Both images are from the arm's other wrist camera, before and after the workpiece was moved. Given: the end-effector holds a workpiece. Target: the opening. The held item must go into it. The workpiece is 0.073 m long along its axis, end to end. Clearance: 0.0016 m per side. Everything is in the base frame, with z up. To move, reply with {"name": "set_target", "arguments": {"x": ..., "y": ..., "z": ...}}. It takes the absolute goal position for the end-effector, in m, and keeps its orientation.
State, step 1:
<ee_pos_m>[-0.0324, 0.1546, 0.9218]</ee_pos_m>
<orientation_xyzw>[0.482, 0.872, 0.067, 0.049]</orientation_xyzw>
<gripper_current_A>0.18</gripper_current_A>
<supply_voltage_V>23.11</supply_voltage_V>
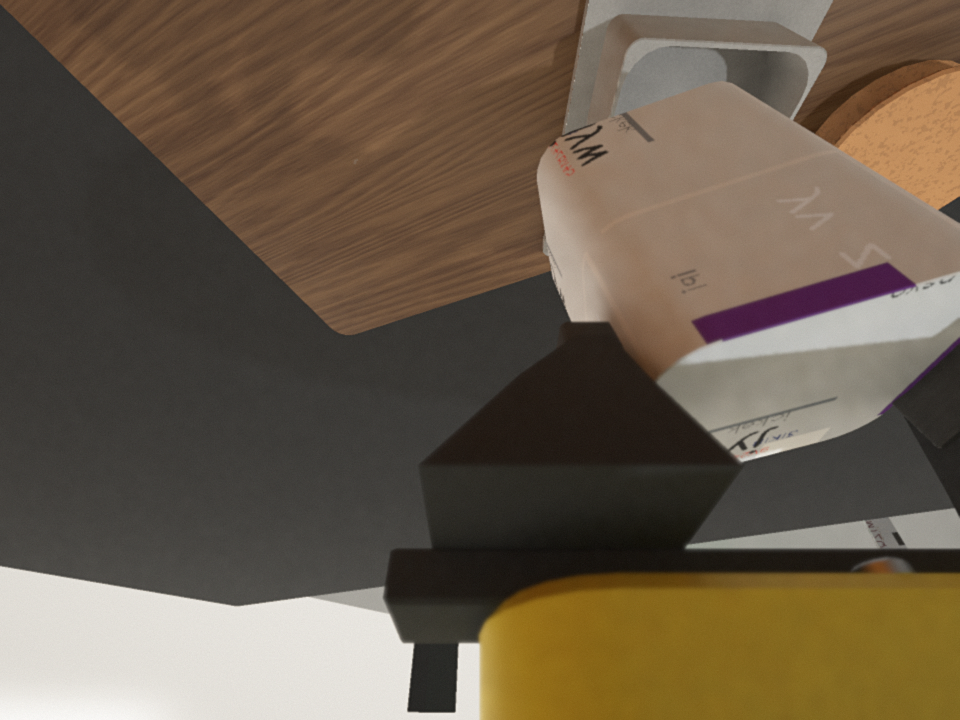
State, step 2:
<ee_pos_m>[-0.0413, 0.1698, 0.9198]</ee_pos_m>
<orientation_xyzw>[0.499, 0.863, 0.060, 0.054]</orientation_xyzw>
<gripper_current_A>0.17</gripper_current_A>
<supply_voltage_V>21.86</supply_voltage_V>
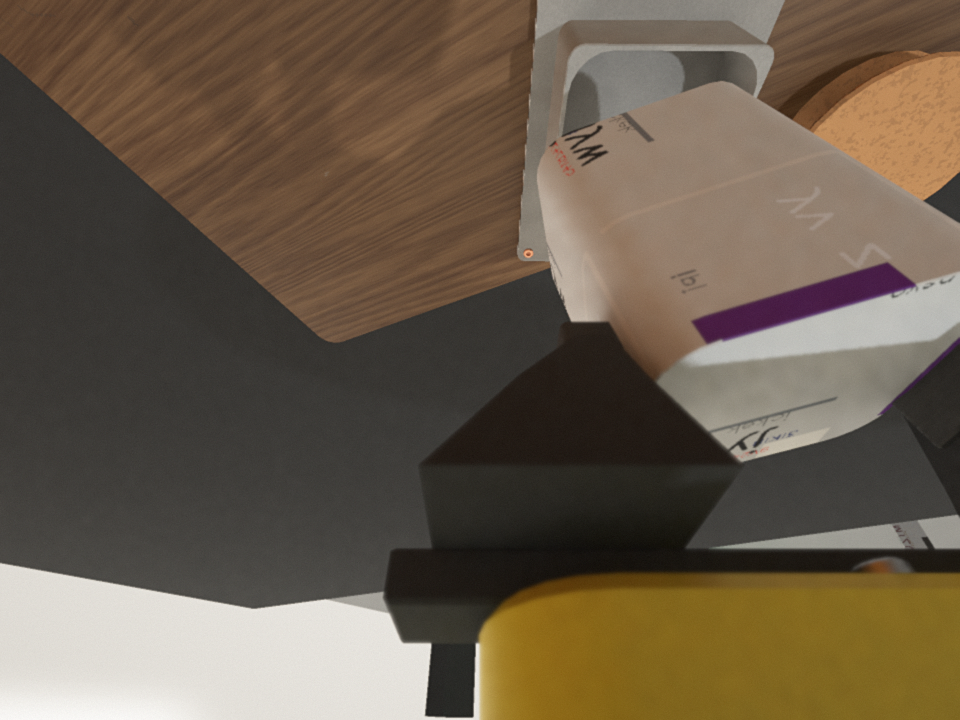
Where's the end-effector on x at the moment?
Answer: -0.0413 m
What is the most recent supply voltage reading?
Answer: 21.86 V
